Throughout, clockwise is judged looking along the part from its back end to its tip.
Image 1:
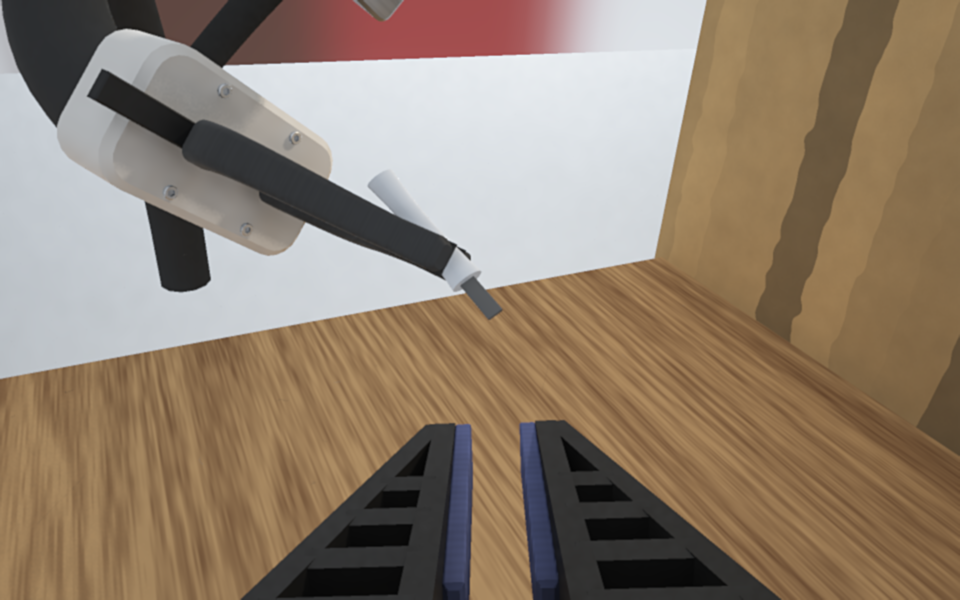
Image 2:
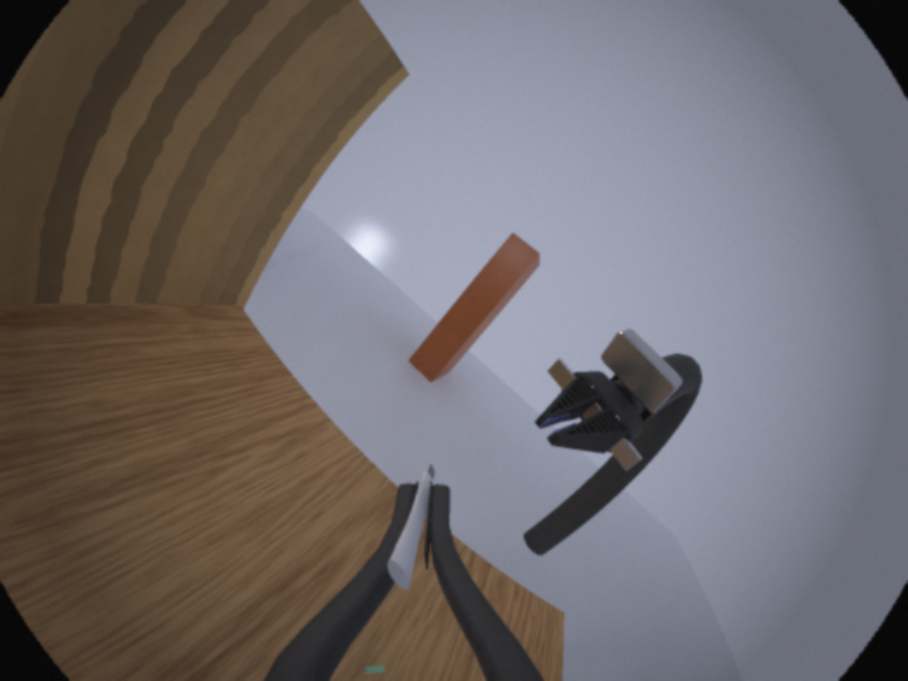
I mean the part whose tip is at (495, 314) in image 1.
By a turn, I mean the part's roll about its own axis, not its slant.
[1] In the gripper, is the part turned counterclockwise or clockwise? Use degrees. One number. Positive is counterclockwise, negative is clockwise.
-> +18.8

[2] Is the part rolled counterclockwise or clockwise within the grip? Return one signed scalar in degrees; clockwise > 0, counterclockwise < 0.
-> -18.8

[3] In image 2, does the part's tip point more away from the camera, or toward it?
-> Away
